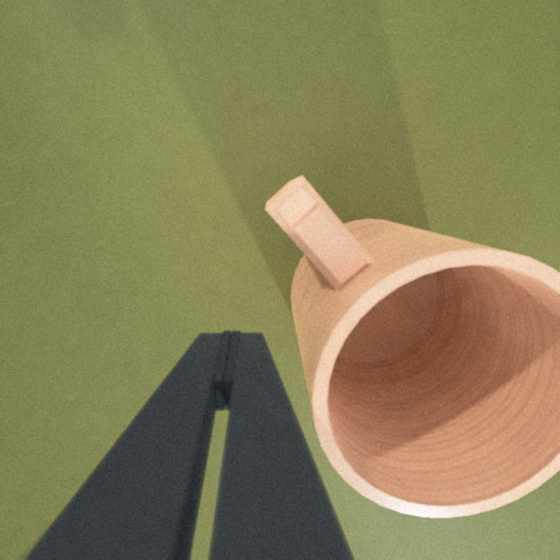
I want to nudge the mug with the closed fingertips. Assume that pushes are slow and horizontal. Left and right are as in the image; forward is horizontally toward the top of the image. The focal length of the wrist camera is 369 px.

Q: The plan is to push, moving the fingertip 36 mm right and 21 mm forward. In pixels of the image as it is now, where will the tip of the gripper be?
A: (365, 270)

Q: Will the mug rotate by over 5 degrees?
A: Yes
